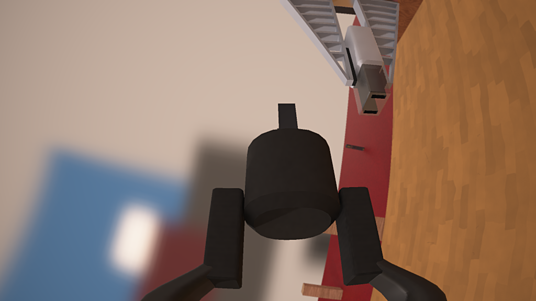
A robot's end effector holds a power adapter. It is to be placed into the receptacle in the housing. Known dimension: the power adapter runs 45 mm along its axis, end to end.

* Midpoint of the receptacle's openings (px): (374, 104)
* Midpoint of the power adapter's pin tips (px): (285, 117)
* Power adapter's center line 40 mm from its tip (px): (291, 209)
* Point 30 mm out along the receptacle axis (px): (387, 159)
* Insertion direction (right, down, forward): [0.01, -0.89, 0.46]
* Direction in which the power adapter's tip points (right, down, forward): [0.00, -0.75, 0.67]
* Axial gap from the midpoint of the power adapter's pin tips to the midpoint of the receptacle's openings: 18.5 mm
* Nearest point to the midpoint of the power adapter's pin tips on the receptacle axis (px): (382, 137)
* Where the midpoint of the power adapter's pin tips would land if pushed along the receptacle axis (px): (284, 81)
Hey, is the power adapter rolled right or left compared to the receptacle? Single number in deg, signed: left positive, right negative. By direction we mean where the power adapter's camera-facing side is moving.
0.0
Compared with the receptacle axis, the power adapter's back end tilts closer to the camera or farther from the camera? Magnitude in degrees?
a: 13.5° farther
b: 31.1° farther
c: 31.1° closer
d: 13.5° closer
d
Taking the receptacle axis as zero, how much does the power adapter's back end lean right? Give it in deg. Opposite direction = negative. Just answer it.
4.5
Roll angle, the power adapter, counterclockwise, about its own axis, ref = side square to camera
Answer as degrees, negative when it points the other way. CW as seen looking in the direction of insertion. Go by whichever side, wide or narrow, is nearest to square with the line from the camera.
-5.6
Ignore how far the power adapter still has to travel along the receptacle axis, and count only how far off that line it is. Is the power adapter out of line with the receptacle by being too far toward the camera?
Yes
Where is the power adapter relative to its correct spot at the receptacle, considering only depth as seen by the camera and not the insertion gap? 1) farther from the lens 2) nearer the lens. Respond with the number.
2
